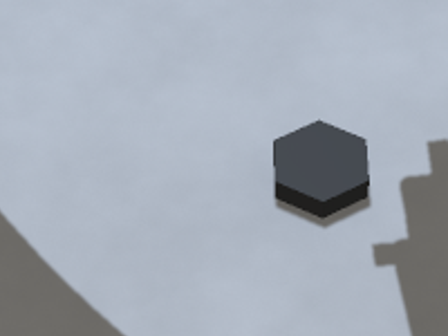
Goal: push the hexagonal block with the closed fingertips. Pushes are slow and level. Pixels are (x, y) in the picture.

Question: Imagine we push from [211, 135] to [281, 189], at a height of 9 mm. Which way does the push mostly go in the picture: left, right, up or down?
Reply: right

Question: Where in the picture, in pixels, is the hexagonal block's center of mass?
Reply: [320, 168]

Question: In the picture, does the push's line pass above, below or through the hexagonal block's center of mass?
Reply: Below it

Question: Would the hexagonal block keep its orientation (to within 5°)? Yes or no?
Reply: No
